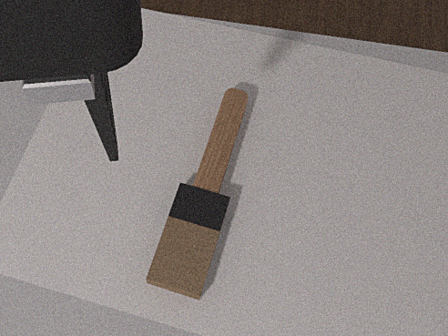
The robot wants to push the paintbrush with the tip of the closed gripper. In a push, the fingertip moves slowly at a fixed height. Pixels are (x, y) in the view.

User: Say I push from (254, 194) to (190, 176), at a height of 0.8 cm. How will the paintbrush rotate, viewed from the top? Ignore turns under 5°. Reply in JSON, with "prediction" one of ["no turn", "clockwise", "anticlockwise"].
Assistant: {"prediction": "anticlockwise"}
